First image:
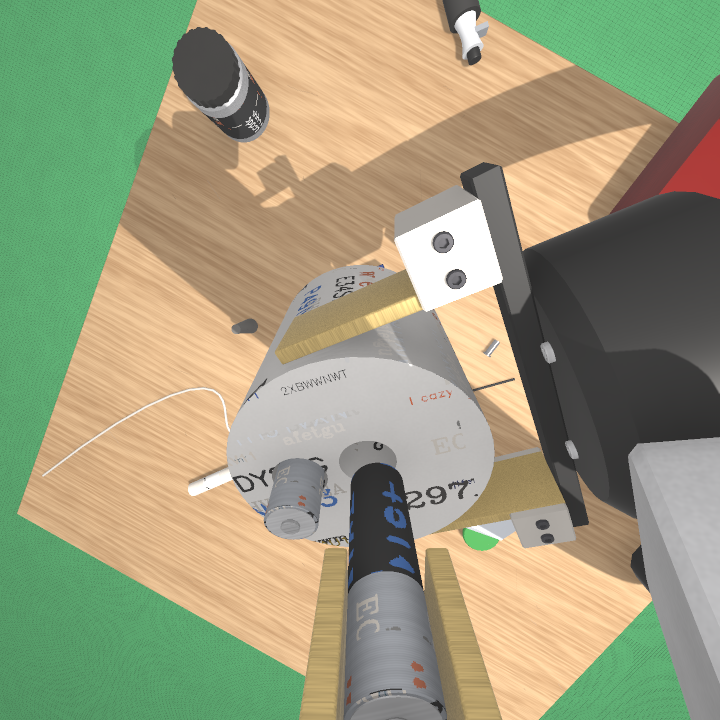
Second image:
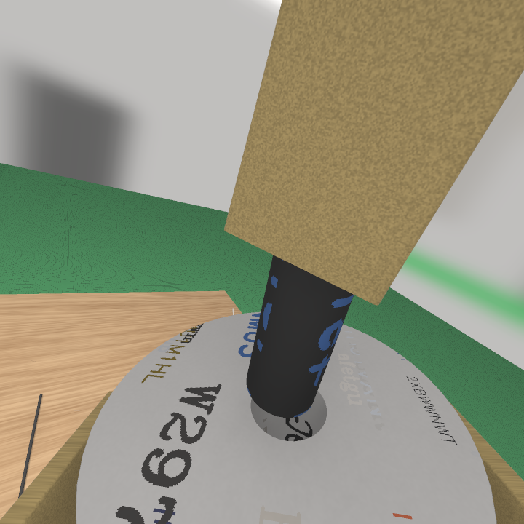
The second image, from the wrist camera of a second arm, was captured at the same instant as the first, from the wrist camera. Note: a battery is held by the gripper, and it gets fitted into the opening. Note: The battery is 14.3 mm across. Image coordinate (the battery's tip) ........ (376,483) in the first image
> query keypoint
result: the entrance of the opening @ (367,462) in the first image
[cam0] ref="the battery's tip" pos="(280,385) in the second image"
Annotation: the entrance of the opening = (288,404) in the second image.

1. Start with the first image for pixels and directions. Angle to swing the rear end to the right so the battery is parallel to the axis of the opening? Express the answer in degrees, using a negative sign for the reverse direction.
-1

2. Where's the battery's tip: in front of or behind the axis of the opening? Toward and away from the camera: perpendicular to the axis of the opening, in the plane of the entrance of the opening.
behind

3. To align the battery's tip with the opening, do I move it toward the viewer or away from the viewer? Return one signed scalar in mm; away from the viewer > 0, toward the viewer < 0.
-1

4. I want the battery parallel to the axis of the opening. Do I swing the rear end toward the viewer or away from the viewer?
away

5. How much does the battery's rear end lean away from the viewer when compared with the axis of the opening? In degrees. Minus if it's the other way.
-12

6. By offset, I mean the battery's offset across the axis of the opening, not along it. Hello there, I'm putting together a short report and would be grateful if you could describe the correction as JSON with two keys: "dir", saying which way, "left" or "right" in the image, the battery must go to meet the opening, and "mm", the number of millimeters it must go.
{"dir": "left", "mm": 2}

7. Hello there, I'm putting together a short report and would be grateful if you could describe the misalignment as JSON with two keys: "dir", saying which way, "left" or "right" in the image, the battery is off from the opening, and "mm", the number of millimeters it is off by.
{"dir": "right", "mm": 2}
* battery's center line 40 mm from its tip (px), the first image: (389,645)
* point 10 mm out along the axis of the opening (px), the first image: (368,491)
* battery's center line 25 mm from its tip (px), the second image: (310,280)
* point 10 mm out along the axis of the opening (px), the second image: (289,366)
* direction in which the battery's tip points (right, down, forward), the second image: [-0.18, 0.90, 0.39]
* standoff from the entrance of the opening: 7 mm
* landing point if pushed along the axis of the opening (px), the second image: (279,410)
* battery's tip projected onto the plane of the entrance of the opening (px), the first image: (376,465)

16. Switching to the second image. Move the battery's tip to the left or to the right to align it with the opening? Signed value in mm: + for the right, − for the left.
2

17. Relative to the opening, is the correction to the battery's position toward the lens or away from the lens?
Away from the lens

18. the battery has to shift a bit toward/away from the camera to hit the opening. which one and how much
away, 2 mm
